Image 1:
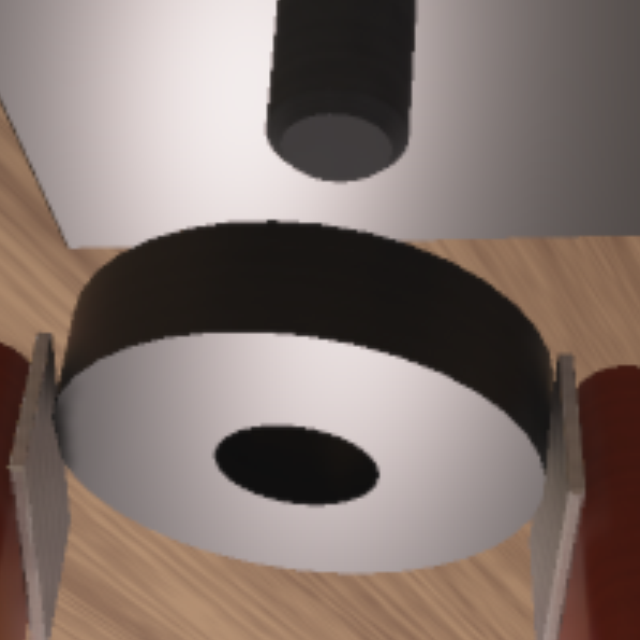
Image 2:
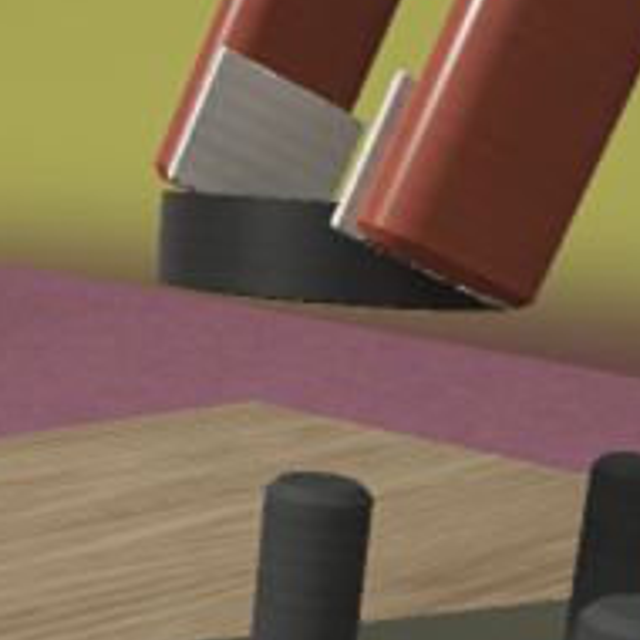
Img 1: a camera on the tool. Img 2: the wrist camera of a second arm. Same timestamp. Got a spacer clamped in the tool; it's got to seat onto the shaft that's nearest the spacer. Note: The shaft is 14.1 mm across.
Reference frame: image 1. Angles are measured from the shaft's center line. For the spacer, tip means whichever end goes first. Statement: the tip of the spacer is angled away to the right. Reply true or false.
true
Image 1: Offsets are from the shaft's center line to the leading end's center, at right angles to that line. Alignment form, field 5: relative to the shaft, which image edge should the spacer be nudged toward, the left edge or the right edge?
Right edge
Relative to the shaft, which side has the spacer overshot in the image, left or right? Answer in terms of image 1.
Left
